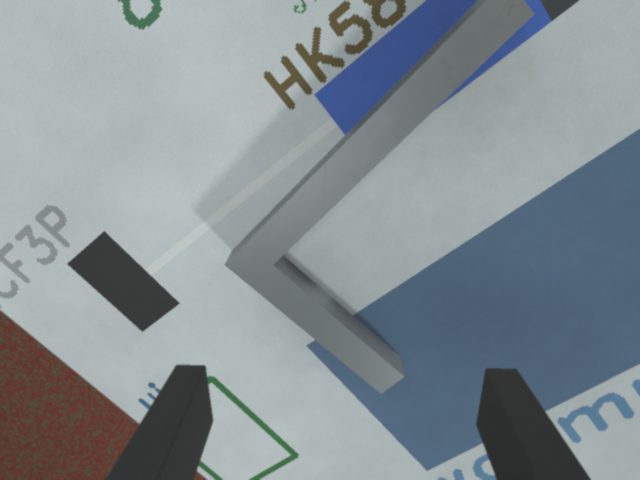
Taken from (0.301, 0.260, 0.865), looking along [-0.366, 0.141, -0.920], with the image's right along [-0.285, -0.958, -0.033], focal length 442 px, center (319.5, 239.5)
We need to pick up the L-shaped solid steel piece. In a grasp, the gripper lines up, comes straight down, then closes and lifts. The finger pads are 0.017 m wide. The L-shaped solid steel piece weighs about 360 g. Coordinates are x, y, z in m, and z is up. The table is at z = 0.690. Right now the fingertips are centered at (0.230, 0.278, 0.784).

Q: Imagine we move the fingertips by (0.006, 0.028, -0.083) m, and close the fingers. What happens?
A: It's held firmly, and lifts cleanly.
